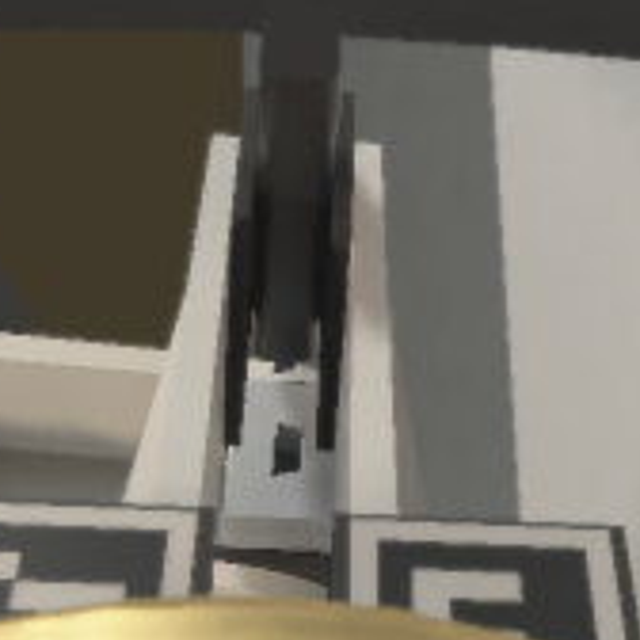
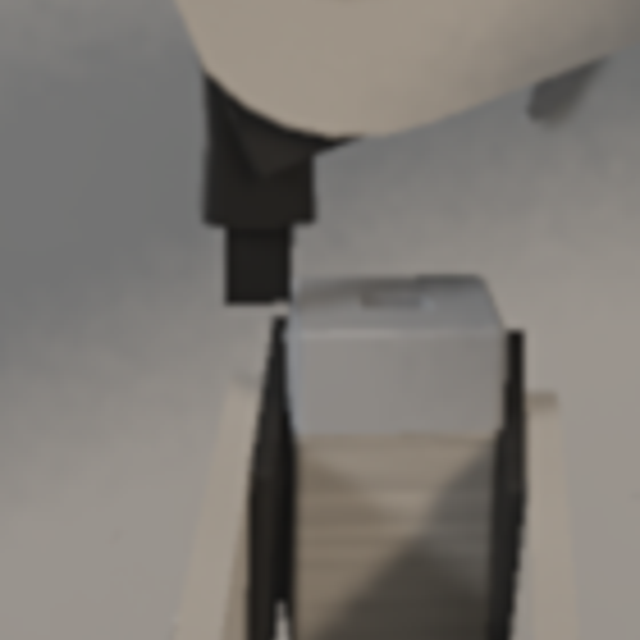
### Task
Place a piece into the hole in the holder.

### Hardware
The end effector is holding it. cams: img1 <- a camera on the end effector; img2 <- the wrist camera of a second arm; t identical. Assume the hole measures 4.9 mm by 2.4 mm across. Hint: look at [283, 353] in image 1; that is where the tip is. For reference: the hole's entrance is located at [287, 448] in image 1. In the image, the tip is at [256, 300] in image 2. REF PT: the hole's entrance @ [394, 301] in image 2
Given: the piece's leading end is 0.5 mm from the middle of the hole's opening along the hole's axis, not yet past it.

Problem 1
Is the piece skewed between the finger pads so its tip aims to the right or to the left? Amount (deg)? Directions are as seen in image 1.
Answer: 0°
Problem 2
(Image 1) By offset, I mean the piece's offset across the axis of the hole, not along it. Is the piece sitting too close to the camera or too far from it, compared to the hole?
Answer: Too far
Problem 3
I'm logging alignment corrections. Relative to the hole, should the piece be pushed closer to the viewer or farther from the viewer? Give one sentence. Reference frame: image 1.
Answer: It should be pushed closer to the viewer.
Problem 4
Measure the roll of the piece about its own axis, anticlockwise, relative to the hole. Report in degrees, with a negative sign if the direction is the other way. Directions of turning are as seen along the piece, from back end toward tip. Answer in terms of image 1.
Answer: 2
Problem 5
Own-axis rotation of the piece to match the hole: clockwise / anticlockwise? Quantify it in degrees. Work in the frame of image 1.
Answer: clockwise, 2°
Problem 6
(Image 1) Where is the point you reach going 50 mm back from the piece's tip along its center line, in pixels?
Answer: [302, 39]
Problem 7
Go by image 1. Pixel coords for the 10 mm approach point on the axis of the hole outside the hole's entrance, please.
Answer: [291, 402]
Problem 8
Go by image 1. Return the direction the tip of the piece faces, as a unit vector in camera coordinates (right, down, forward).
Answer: [-0.07, 0.61, 0.79]
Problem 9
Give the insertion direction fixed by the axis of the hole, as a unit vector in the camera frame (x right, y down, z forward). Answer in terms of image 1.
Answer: [-0.07, 0.61, 0.79]
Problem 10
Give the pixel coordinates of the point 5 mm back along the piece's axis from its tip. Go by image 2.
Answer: [257, 224]
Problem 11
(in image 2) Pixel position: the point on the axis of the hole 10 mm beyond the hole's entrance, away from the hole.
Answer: [399, 151]
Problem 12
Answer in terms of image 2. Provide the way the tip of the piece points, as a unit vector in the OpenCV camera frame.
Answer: [-0.05, 0.95, 0.30]
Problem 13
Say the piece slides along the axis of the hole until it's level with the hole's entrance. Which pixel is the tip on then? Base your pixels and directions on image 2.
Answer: [256, 308]
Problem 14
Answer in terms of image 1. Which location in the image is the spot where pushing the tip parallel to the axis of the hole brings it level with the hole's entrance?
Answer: [283, 355]
